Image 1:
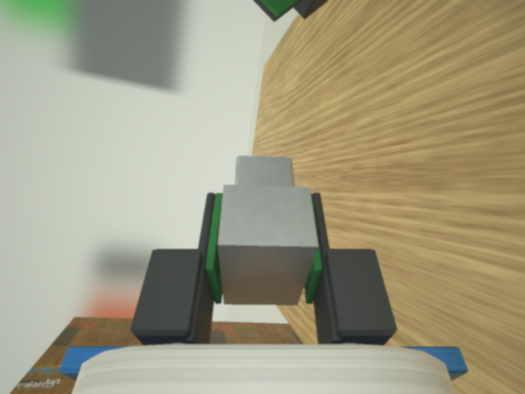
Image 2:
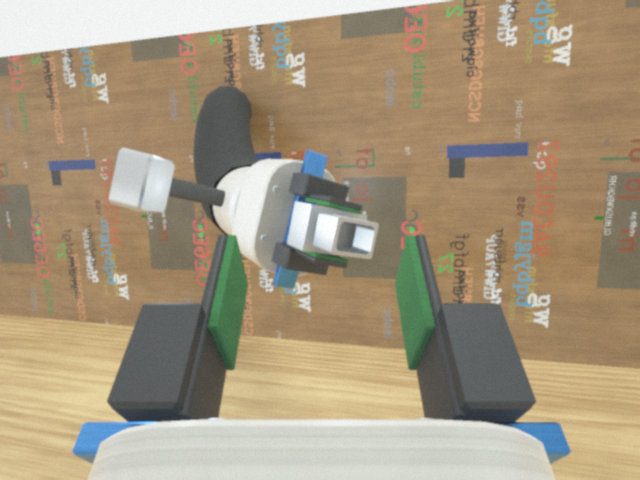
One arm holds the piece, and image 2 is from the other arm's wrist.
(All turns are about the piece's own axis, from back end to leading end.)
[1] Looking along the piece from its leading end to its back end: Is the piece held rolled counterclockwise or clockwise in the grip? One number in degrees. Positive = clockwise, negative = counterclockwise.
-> -3
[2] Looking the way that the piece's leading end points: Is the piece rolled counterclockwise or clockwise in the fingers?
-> Clockwise
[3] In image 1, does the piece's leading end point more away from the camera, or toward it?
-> Away
